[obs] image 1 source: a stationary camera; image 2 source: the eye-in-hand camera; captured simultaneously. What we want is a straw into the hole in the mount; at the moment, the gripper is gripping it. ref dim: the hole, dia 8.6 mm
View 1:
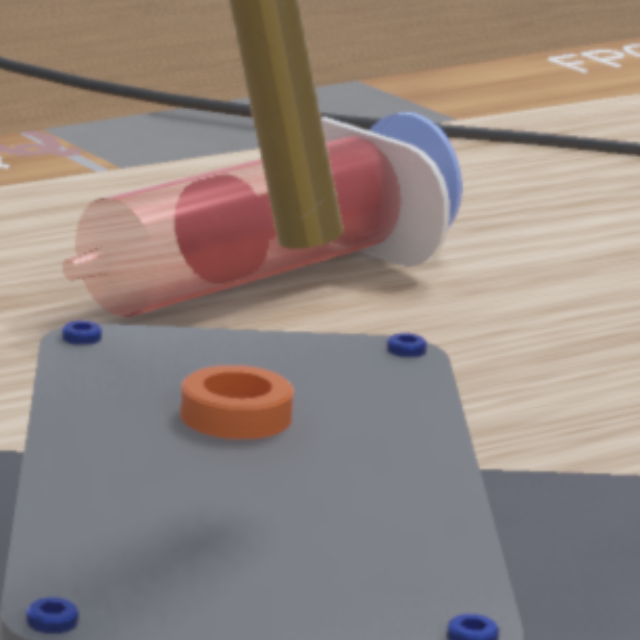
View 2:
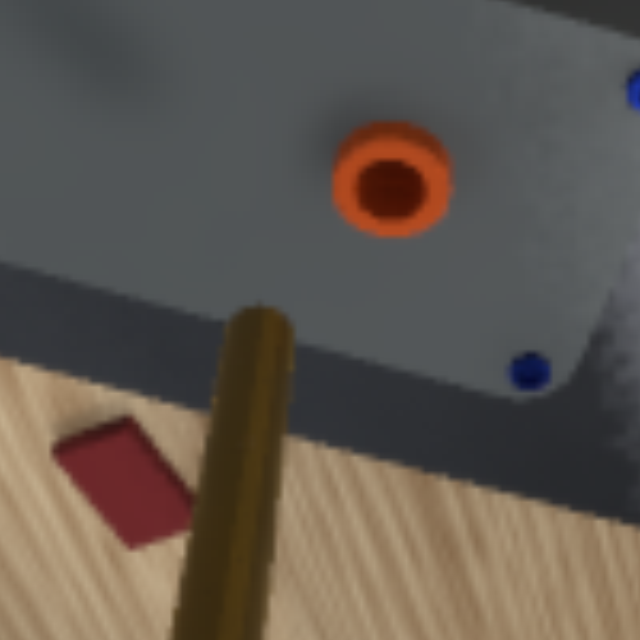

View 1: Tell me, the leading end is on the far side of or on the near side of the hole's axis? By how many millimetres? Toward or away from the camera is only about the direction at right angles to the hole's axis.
10 mm to the near side
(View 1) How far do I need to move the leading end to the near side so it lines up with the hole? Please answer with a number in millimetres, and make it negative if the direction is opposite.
-10
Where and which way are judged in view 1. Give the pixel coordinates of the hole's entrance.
(237, 385)
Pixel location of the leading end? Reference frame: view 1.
(310, 236)
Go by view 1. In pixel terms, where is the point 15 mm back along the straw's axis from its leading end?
(286, 114)
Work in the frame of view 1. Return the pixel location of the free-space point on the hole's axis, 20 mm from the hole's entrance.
(245, 231)
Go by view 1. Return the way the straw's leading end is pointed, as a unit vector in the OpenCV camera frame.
[0.21, 0.92, 0.32]
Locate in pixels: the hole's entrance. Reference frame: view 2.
(390, 190)
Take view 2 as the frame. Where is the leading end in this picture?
(259, 337)
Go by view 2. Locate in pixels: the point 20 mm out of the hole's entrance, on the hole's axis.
(376, 295)
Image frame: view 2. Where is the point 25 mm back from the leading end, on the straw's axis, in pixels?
(244, 450)
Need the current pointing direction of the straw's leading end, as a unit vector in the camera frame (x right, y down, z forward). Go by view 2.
[0.12, -0.39, 0.91]
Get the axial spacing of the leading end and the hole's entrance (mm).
23
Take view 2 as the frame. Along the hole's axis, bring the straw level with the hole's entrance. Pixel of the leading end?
(285, 214)
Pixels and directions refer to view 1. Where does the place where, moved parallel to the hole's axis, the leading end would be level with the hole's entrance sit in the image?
(299, 421)
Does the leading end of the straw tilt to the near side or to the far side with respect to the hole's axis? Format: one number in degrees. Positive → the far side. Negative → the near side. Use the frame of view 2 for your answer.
+14
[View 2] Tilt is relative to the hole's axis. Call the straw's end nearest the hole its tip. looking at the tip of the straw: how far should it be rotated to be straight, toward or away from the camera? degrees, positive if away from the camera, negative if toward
-14°
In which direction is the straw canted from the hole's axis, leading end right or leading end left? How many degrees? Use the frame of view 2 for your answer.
2° left
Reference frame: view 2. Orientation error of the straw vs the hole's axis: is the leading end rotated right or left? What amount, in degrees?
2° left
